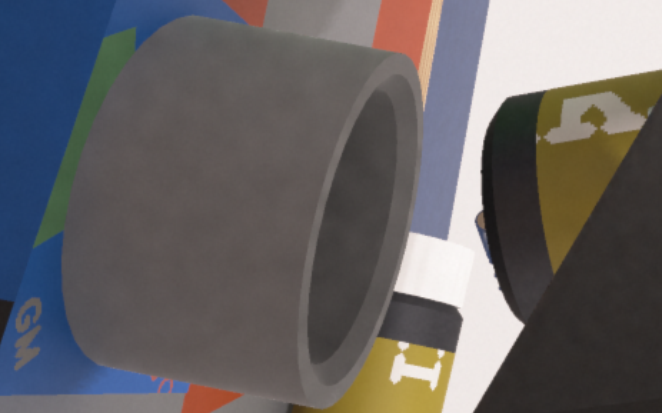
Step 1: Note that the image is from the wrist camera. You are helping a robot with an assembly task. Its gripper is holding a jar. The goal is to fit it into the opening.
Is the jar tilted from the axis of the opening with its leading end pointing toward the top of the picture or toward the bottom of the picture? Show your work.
Leading end at x=516, y=218
10 mm back along its center line: x=596, y=205
If it were straight, that would be at x=597, y=233
The difference has a component of 27.2 px toward the top of the picture
At about 8.42 px/mm, that's 27.2 / 8.42 = 3.2 mm
Its tail end leans asin(3.2 / 10) = 19° that way, so its leading end points toward the bottom of the picture
=> Down

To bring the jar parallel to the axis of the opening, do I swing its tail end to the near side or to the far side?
Far side

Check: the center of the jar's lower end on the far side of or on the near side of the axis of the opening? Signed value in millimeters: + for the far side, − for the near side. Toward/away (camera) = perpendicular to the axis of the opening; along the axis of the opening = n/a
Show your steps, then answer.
Leading end at x=516, y=218, opening at x=369, y=227
Gap along the axis ≈ 15.4 mm
Pushed straight in, it lands at x=391, y=194
Its miss has a component of 14.8 px to the far side
Scale that way ≈ 2.19 px/mm
Offset = 14.8 / 2.19 = 6.8 mm
=> 6.8

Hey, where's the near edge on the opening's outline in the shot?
x=327, y=222

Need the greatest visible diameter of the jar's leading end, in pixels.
210 px

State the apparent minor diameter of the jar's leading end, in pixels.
59 px

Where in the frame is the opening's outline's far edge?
x=401, y=231
